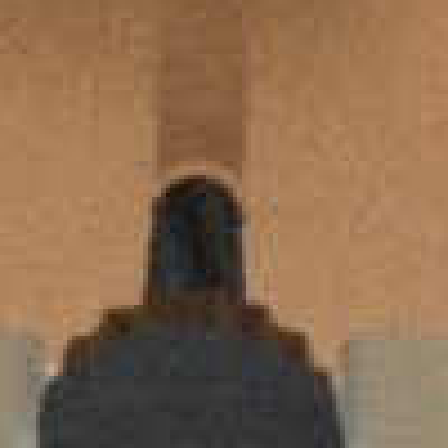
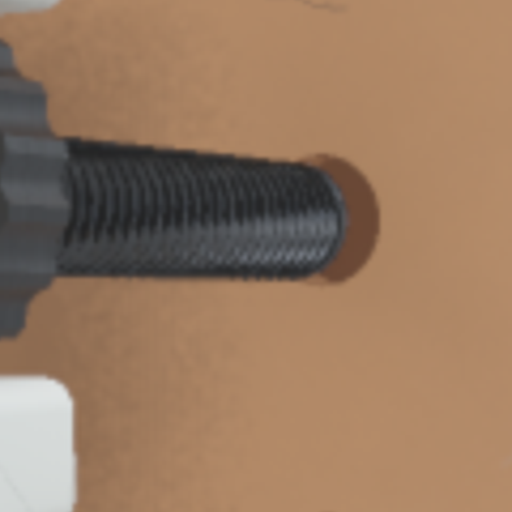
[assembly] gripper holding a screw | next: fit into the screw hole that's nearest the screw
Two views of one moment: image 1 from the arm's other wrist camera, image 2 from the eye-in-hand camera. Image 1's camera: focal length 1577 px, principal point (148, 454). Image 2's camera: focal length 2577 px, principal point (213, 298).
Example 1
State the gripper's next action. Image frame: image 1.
Swing the screw's tail end 2° to the left, pivoting on its leading end. Then guide it straight in.
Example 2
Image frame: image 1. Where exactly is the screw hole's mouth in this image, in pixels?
(198, 207)
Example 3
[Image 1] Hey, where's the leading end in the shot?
(197, 216)
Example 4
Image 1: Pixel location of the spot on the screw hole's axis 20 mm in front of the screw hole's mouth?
(189, 270)
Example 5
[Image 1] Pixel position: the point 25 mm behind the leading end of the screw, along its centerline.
(194, 300)
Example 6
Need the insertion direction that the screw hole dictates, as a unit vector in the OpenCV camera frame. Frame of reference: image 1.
[0.08, -0.45, 0.89]
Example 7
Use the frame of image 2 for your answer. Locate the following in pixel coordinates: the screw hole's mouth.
(320, 220)
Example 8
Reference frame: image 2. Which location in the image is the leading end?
(297, 221)
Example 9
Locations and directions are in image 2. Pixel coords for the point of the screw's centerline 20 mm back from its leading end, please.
(172, 213)
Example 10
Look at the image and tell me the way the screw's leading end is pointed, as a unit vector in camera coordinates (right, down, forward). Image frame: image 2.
[0.50, 0.00, 0.87]
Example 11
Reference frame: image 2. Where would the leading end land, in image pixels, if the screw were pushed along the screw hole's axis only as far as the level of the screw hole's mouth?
(318, 220)
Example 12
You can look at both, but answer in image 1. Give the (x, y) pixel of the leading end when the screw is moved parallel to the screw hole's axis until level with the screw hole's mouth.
(198, 206)
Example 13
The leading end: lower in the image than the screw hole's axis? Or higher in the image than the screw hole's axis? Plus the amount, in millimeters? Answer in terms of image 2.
0 mm
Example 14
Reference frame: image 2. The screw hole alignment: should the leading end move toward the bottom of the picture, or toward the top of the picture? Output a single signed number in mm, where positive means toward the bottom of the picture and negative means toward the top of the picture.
0
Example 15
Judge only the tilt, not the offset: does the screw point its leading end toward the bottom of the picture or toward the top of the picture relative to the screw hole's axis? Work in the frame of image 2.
Down
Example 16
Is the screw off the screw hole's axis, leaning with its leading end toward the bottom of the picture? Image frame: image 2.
Yes
